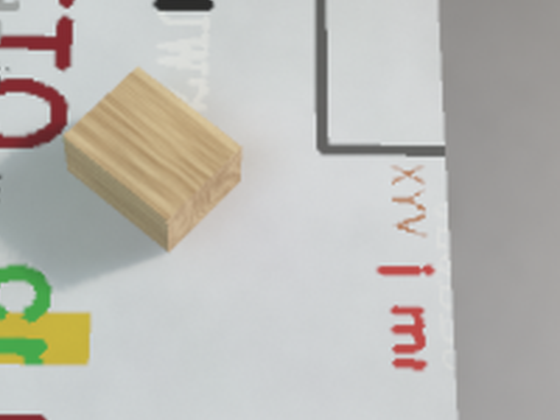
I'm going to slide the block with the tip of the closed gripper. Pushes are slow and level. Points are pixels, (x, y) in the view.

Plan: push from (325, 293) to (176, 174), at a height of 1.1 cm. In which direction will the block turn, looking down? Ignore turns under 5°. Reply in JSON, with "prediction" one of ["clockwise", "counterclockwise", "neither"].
{"prediction": "neither"}
